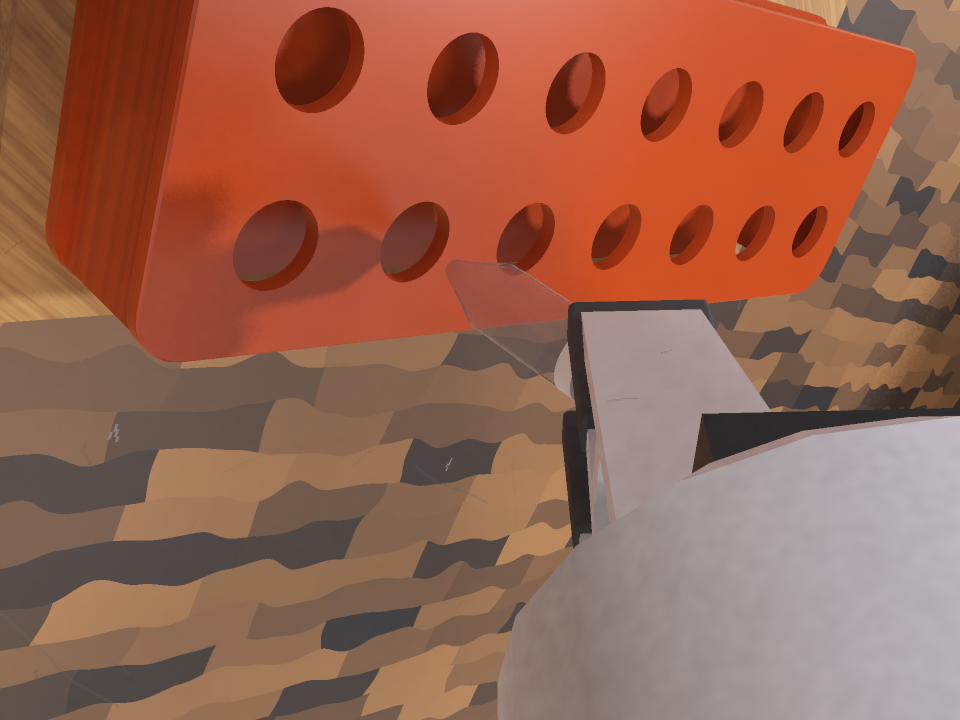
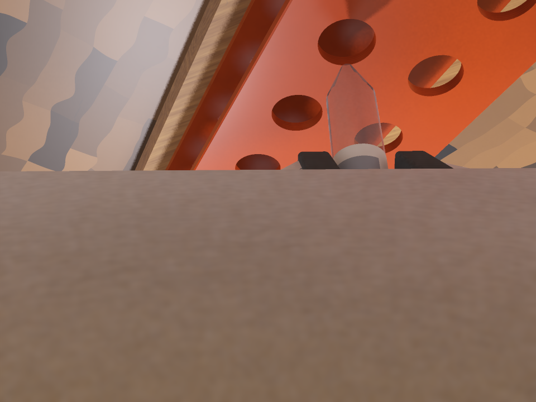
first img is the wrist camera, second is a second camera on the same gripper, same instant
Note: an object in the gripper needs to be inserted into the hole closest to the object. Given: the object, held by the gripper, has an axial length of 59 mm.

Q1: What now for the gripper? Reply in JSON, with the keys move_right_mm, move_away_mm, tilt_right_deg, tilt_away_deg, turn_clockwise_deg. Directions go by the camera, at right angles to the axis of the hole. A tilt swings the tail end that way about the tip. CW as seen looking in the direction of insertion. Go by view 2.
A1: {"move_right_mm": 0.8, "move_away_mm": -0.4, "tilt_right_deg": 0, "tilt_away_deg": 0, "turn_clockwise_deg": 0}
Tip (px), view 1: (452, 267)
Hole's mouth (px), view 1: (415, 242)
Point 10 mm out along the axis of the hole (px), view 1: (455, 269)
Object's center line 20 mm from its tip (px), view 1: (539, 327)
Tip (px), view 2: (346, 68)
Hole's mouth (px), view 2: (346, 42)
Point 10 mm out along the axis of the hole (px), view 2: (350, 70)
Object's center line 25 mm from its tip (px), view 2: (357, 147)
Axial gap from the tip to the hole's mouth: 8 mm
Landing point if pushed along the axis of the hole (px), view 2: (343, 44)
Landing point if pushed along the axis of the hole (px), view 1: (418, 244)
